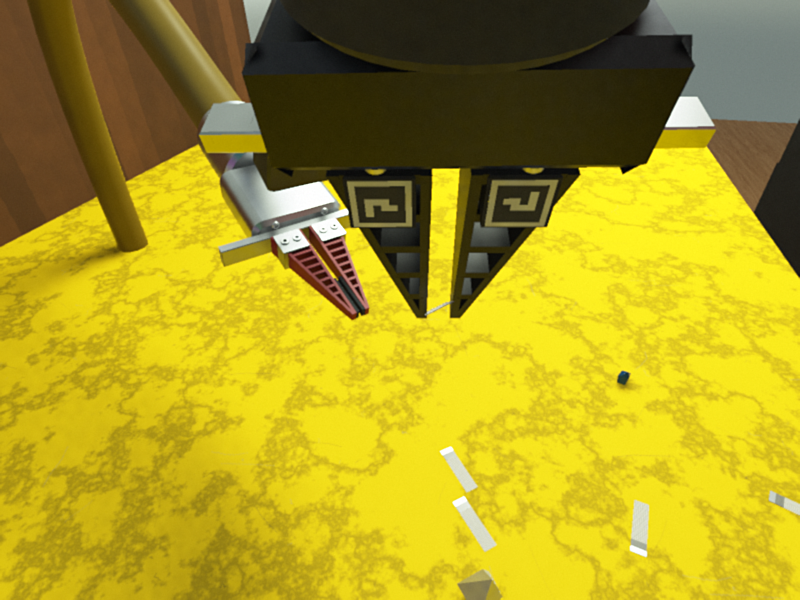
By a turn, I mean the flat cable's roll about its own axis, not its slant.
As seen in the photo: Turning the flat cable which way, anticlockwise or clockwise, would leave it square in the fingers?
Clockwise
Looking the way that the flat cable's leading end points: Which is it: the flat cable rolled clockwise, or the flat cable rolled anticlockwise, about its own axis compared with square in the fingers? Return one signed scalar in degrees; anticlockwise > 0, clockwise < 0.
27
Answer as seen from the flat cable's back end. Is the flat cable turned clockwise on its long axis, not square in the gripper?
No
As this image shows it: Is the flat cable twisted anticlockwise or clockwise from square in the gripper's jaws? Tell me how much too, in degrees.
27° anticlockwise
